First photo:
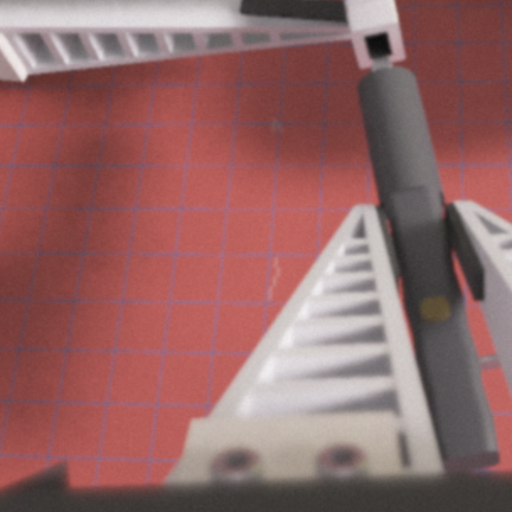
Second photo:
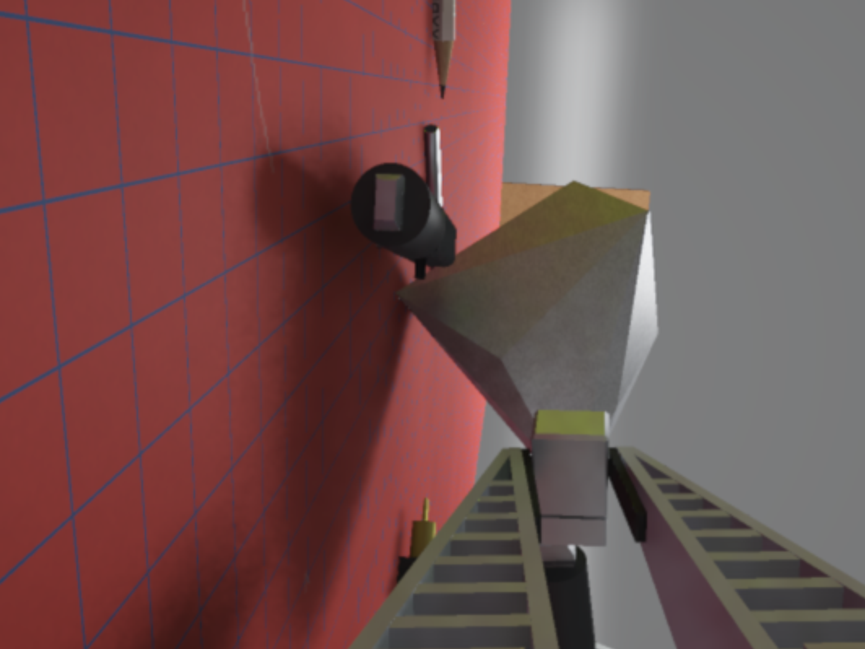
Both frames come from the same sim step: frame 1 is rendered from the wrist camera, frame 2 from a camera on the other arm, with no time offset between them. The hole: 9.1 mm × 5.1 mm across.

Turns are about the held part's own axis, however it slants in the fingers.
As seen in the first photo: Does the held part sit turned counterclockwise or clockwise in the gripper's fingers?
Counterclockwise
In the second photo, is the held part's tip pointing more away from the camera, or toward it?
Toward
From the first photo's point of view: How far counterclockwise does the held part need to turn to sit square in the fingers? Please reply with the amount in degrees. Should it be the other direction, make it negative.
-10
